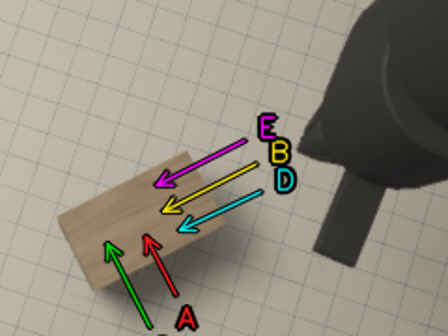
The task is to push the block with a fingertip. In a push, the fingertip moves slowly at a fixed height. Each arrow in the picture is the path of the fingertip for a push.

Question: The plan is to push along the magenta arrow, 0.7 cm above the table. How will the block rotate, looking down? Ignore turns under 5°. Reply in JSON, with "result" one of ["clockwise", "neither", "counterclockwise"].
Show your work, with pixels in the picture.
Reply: The push goes from (244, 140) to (157, 185).
In the picture, it goes mostly left.
The center of mass is at (137, 224). Projected to the push's height, it's at (133, 227).
The push's line passes above the center of mass.
Pushing left, above the center of mass, turns it counterclockwise.
Answer: {"result": "counterclockwise"}
